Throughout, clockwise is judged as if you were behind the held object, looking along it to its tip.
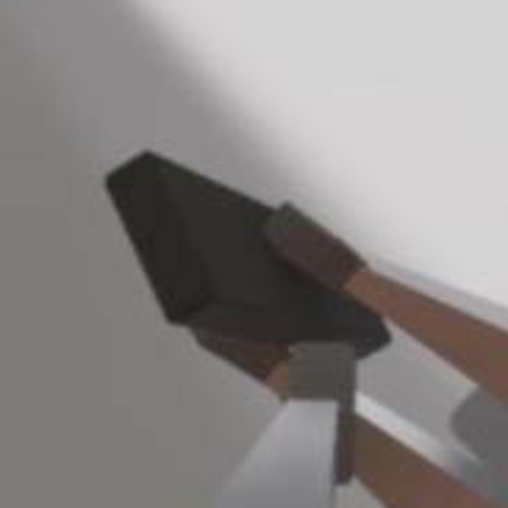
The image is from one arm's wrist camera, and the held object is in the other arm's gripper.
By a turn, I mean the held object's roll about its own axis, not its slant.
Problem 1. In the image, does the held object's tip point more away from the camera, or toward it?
Toward
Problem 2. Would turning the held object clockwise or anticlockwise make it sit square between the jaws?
Clockwise
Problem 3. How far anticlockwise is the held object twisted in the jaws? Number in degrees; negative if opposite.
21
